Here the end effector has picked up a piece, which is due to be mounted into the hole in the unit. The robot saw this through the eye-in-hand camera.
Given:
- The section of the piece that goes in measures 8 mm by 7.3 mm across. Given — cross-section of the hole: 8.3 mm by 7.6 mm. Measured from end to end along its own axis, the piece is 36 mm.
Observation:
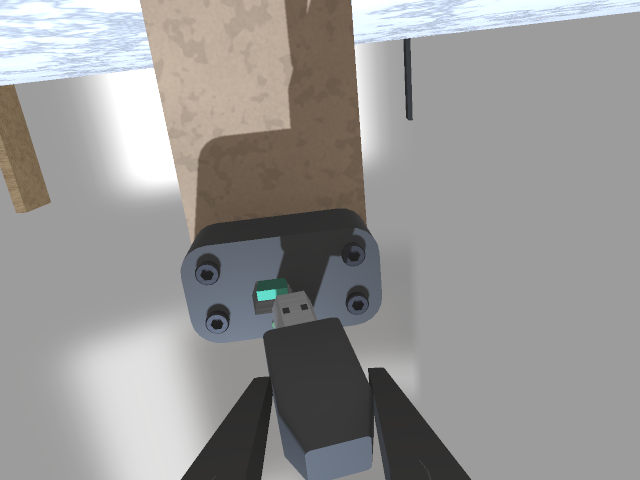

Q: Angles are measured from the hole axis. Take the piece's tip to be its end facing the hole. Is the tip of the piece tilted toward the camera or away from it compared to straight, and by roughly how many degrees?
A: Toward the camera, 7°
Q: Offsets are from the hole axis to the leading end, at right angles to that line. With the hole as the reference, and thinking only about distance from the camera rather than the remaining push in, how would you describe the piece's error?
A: Further from the camera than the target
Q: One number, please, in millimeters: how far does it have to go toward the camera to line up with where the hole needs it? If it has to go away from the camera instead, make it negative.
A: +1.7 mm
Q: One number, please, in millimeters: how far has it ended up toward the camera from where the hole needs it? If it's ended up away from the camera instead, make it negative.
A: -1.7 mm
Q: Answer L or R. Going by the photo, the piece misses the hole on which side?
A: R
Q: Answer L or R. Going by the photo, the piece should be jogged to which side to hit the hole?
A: L
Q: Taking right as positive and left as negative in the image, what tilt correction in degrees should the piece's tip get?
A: 8°
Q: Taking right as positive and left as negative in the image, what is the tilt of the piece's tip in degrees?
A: -8°
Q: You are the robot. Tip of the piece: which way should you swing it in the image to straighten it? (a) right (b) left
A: a
